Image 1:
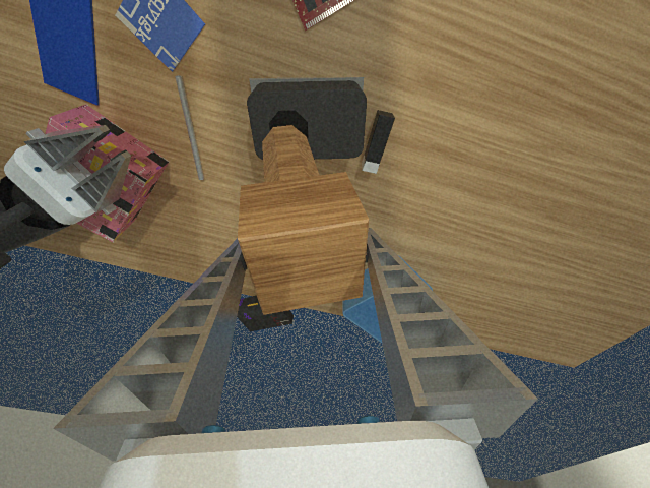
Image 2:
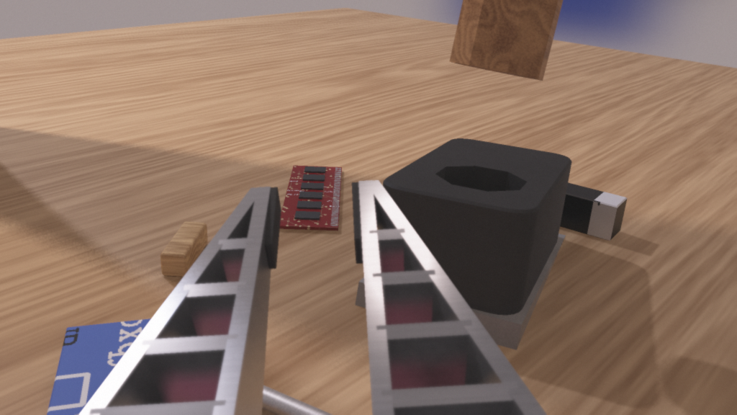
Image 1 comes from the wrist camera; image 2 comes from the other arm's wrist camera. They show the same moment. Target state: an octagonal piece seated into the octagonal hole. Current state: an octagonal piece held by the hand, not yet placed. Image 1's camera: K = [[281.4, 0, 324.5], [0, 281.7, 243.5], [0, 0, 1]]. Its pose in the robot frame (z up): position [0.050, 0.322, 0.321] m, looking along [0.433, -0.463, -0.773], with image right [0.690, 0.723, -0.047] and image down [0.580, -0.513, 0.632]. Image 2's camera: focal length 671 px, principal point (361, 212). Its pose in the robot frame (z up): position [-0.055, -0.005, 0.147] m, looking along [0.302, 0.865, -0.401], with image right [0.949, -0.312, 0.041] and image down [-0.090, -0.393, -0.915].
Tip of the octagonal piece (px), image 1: (285, 148)
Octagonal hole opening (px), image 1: (288, 130)
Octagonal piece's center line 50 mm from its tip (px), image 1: (291, 178)
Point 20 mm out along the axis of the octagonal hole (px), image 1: (287, 138)
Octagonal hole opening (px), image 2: (481, 177)
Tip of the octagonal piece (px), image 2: (496, 71)
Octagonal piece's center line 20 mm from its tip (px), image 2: (508, 20)
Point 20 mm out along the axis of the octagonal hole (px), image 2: (487, 131)
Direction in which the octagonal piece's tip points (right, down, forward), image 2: [-0.19, 0.96, 0.22]
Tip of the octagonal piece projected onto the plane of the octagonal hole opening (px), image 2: (481, 177)
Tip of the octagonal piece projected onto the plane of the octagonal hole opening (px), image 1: (288, 130)

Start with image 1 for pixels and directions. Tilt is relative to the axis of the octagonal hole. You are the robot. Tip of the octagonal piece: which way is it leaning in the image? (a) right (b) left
b

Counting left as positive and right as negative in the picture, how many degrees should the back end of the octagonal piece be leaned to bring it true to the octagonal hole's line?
9°

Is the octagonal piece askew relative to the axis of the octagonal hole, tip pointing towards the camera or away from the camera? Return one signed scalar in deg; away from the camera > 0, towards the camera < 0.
-1

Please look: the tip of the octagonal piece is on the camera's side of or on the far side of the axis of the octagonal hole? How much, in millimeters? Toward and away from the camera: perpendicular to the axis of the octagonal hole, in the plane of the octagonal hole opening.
0.0 mm
